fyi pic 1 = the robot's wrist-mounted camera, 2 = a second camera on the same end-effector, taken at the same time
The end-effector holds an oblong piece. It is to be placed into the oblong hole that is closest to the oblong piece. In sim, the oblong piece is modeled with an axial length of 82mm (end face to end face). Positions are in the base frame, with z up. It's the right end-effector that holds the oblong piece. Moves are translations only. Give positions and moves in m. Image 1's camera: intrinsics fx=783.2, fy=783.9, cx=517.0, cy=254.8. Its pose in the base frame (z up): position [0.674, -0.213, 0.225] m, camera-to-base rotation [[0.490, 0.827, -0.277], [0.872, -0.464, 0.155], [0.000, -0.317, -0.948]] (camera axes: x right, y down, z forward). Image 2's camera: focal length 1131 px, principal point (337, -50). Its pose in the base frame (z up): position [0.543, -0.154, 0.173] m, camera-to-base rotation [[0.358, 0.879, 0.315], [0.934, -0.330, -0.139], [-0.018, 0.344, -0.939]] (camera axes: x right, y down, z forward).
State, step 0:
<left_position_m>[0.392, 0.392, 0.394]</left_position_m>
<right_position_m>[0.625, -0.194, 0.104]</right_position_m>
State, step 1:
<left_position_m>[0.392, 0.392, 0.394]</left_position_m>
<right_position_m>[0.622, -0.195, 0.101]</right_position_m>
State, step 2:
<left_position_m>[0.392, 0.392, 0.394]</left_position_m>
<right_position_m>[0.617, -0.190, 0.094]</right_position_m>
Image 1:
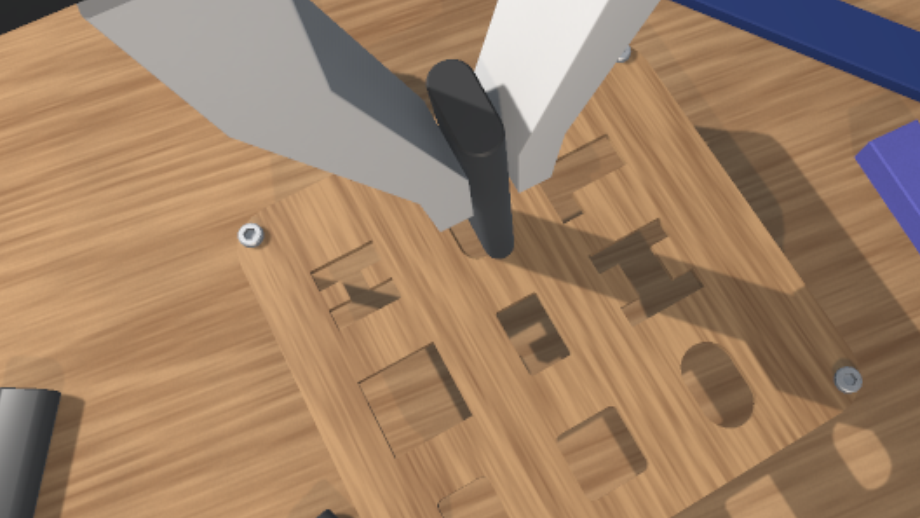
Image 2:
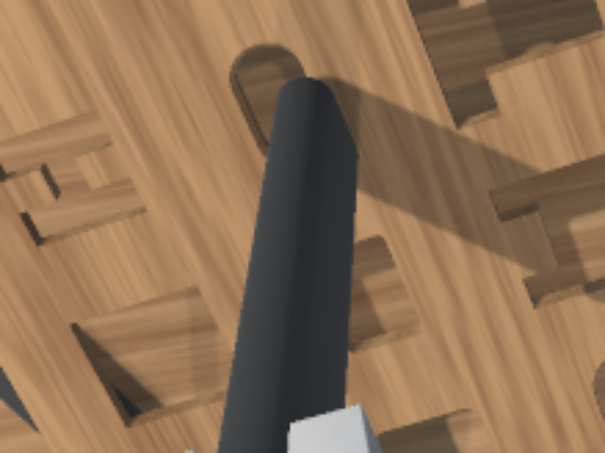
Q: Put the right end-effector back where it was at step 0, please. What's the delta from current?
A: [0.008, -0.004, 0.010]
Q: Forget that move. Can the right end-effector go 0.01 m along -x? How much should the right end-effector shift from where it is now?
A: [-0.010, 0.000, 0.000]
